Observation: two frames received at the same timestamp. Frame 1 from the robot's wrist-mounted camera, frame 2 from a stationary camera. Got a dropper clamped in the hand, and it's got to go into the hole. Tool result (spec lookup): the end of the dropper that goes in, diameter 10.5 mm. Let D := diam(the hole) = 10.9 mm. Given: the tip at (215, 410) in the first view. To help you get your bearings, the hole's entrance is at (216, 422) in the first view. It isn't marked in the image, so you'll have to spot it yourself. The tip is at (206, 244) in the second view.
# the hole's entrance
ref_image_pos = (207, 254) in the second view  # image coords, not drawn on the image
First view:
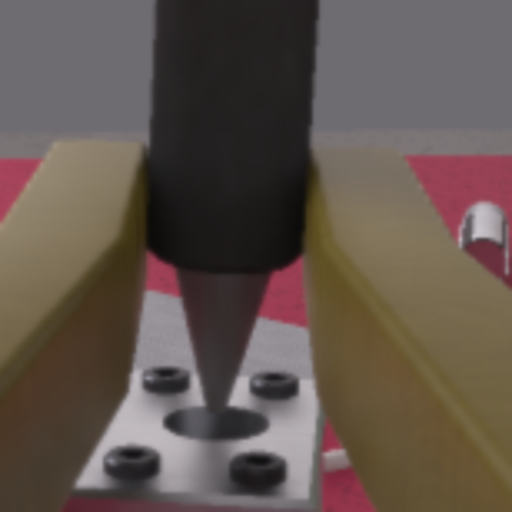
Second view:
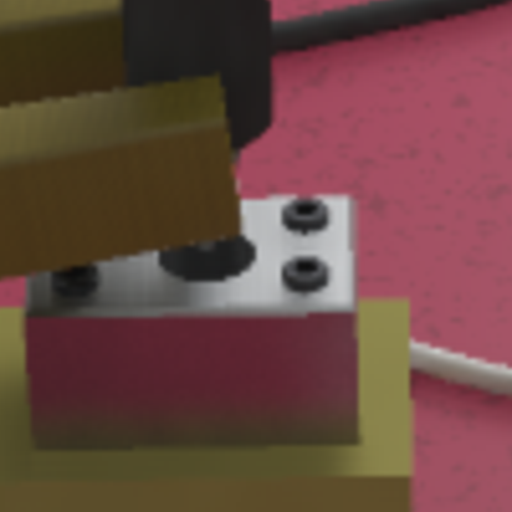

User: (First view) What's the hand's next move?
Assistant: It's lined up and straight, so push it straight in.
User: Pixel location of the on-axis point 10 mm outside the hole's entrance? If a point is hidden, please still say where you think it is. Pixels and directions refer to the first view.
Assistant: (218, 327)
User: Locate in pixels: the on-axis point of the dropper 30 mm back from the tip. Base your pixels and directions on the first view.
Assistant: (231, 117)
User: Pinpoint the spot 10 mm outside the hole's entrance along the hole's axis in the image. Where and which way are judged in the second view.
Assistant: (203, 177)
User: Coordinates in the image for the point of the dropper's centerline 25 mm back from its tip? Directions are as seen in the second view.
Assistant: (197, 51)
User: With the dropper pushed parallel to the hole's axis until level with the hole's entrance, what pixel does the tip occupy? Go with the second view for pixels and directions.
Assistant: (207, 254)
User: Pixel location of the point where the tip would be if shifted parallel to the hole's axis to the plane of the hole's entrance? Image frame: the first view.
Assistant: (215, 422)
